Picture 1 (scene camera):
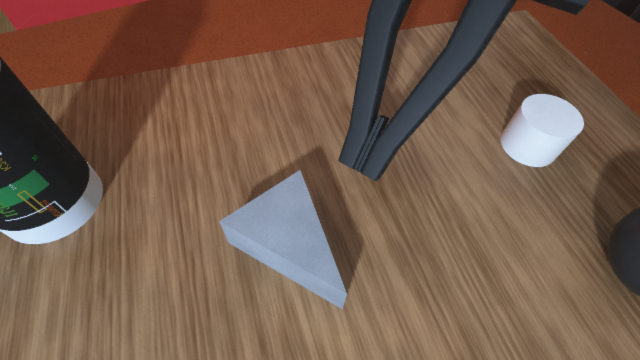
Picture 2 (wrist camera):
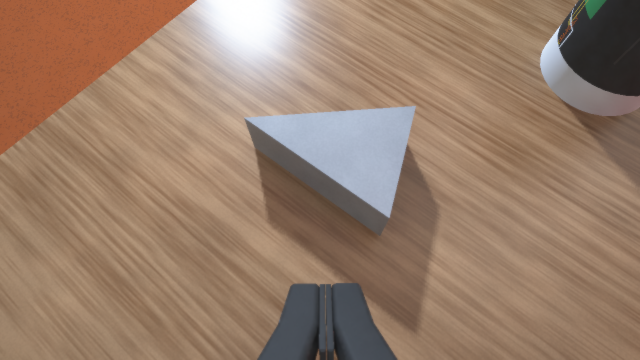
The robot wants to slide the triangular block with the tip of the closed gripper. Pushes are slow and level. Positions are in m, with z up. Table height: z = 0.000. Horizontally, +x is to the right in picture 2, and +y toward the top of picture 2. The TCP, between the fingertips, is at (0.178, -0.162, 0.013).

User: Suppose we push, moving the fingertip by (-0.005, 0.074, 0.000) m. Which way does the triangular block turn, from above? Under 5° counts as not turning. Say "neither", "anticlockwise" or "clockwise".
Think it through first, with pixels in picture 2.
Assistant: The push goes from (325, 296) to (311, 111).
In picture 2, it goes mostly up.
The center of mass is at (346, 158).
The push's line passes left of the center of mass.
Pushing up, left of the center of mass, turns it clockwise.
Answer: clockwise
